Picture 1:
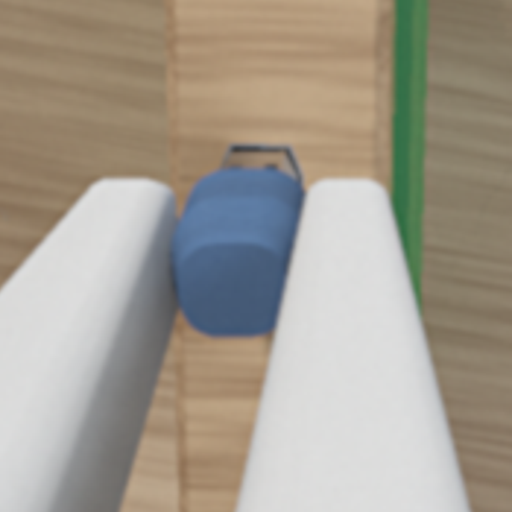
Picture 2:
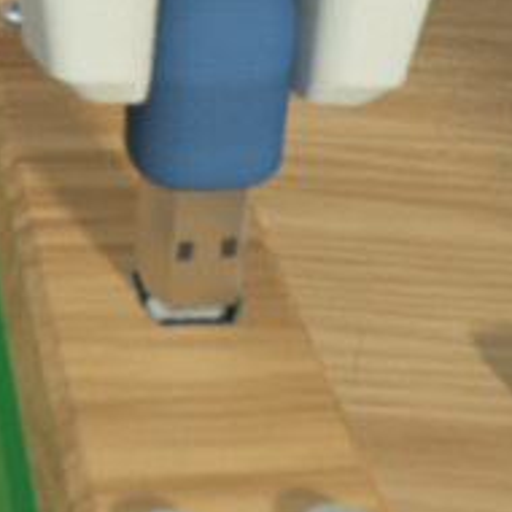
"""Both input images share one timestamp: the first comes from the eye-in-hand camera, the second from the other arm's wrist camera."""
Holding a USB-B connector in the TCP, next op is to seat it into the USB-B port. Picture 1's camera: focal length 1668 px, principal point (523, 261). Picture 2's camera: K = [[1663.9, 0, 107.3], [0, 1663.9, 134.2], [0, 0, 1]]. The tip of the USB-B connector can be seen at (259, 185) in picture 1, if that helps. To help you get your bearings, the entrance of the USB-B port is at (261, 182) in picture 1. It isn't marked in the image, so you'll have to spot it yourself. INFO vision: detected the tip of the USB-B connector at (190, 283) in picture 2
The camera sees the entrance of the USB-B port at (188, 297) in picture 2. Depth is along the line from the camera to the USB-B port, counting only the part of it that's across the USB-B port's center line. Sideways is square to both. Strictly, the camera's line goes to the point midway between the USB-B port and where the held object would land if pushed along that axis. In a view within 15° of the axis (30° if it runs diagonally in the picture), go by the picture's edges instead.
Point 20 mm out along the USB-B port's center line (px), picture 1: (234, 245)
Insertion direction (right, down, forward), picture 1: [-0.03, -0.34, 0.94]
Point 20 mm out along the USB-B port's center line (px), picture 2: (219, 80)
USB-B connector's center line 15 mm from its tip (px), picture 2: (204, 122)
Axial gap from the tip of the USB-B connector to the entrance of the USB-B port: 1.4 mm
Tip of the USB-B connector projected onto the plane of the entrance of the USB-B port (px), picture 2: (188, 297)
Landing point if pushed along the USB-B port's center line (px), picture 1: (261, 181)

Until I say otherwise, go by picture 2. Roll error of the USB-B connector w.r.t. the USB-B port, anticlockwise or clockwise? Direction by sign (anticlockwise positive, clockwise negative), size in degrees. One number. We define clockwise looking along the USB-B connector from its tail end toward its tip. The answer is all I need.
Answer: 3

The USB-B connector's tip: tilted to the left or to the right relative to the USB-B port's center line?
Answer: Right

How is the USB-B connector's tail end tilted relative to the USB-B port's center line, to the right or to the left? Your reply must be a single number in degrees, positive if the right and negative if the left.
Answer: -3
